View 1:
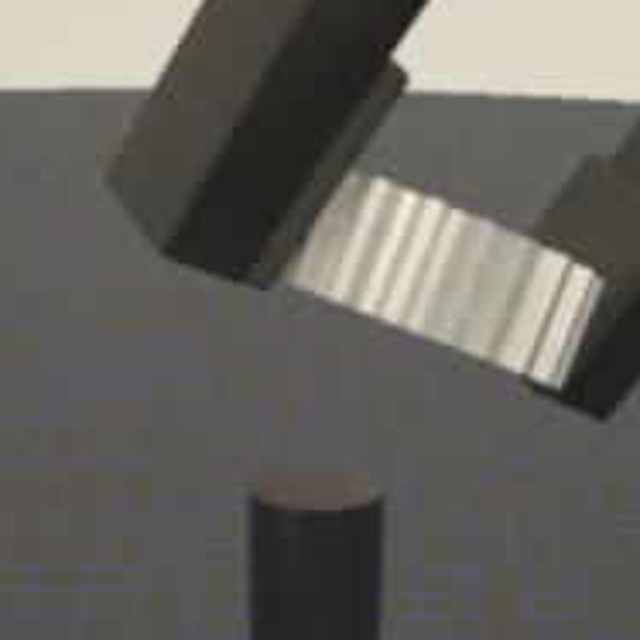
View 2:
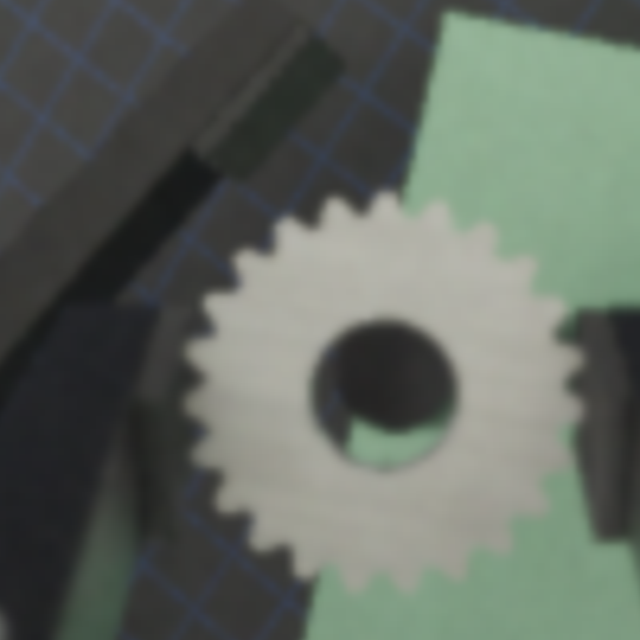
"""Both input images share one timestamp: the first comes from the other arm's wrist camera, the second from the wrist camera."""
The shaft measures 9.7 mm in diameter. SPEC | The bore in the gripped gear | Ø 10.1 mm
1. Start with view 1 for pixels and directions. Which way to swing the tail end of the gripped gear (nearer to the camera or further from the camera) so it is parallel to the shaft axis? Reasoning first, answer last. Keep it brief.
If it were straight, the gripped gear would be seen about 75° from end-on
It's seen about 90° from end-on
Its tail end leans 90 - 75 = 15° further from the camera, so its leading end points nearer to the camera
Final answer: Nearer
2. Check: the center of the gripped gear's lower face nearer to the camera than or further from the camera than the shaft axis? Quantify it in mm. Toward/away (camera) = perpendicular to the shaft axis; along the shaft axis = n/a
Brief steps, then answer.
View 1: leading end at [384, 319], shaft at [316, 484]
View 2: leading end at [384, 390], shaft at [393, 369]
Let g be the gap along the axis, d the offset away from view 1's camera, and s the offset to the right in view 1
s ≈ 4.4 mm
In view 1 it looks 11.4 mm out along the axis: 0.93 g + 0.36 d - 0.01 s = 11.4
In view 2 it looks 1.4 mm across the axis (down is positive): -0.78 d + 0.62 s = 1.4
Solving: g = 11.6 mm, d = 1.7 mm
Final answer: Further, 1.7 mm
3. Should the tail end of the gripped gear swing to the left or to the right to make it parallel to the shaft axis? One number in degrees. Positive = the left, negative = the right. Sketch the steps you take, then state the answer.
Leading end at [384, 319]
10 mm back along its center line: [437, 185]
If it were straight, that would be at [389, 177]
The difference has a component of 49.4 px to the right
At about 14.79 px/mm, that's 49.4 / 14.79 = 3.3 mm
Its tail end leans asin(3.3 / 10) = 19° that way, so its leading end points to the left
Final answer: +19
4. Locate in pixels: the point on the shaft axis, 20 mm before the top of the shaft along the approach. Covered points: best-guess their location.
[322, 204]
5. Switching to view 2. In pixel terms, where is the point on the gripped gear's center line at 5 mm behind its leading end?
[384, 393]
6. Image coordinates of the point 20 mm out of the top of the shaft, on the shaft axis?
[269, 371]
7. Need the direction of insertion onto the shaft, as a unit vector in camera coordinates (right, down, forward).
[0.41, 0.10, 0.91]
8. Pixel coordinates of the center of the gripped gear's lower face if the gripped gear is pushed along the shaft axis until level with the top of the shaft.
[449, 388]
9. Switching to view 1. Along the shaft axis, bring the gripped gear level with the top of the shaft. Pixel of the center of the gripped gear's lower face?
[379, 477]
